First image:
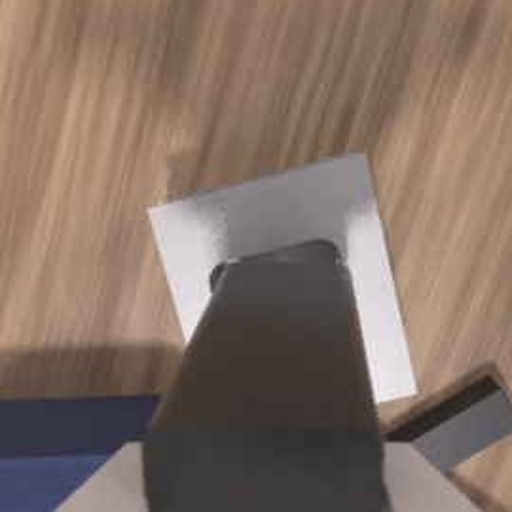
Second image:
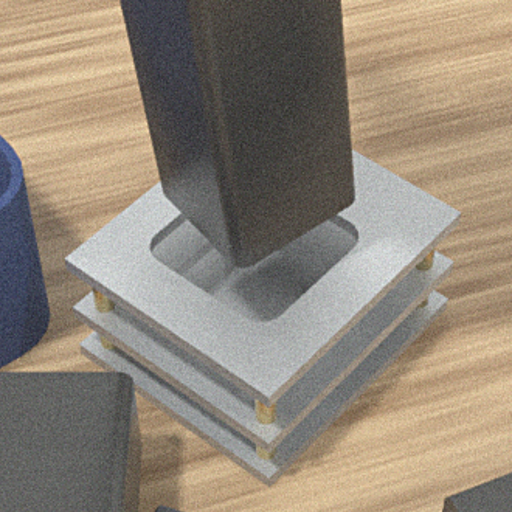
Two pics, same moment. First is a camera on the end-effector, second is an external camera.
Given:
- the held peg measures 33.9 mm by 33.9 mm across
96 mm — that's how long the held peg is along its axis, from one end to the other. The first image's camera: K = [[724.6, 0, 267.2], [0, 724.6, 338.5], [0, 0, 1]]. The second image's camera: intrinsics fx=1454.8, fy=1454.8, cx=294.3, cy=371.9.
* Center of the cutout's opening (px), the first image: [285, 314]
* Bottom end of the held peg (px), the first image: [286, 323]
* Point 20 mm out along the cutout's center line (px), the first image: [286, 331]
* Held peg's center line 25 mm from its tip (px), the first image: [282, 356]
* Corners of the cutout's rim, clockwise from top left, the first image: [203, 267], [336, 233], [365, 361], [238, 391]
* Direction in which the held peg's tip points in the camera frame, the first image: [0.06, -0.33, 0.94]
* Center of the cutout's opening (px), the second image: [254, 240]
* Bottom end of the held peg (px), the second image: [258, 193]
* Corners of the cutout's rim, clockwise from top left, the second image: [139, 248], [246, 159], [369, 233], [264, 330]
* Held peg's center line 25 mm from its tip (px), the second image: [246, 112]
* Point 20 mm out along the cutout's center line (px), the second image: [253, 181]
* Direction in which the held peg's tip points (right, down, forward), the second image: [0.08, 0.59, 0.80]
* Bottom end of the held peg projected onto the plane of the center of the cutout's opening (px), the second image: [258, 238]
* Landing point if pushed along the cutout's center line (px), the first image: [285, 311]
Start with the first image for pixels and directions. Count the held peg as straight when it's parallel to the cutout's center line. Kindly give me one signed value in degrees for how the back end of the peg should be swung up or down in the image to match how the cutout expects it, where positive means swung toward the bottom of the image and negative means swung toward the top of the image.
-4.8°
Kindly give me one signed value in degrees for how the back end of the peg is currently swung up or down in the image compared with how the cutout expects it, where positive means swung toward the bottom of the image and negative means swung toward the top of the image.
+4.8°
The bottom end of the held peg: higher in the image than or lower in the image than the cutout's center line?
Higher
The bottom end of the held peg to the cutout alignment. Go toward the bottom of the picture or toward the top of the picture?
Down
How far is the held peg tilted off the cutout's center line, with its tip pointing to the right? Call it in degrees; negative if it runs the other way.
2.7
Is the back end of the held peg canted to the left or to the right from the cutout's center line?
Left
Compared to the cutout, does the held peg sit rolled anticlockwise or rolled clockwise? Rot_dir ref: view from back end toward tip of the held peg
Clockwise
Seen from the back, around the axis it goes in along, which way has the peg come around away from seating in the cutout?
Clockwise
